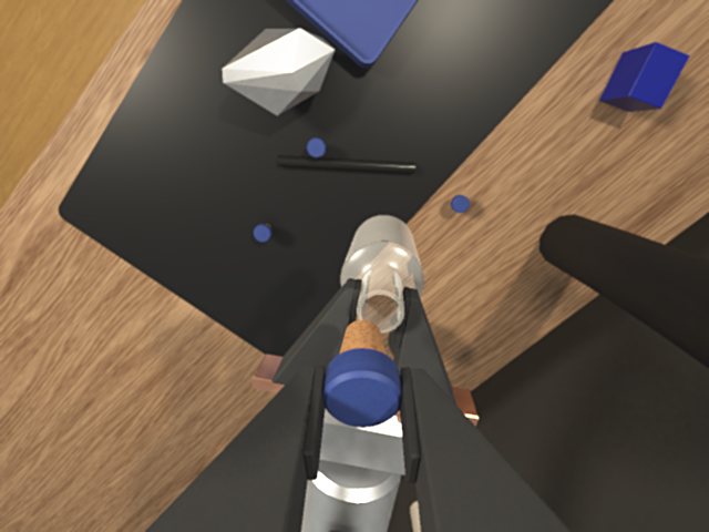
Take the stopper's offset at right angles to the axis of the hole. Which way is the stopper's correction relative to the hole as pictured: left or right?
Right
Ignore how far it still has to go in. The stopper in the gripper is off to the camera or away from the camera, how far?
To the camera, 2 mm.
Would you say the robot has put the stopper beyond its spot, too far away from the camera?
No
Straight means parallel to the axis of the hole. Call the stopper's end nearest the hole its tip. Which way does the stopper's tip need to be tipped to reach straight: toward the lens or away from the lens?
Away from the lens, by 9°.
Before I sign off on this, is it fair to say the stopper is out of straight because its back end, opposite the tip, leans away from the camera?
Yes
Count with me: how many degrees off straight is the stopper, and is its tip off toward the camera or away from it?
9 degrees, toward the camera.
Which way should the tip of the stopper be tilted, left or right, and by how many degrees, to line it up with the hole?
Right, 4 degrees
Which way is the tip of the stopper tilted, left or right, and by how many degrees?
Left, 4 degrees
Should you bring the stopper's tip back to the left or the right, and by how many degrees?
The right, 4°
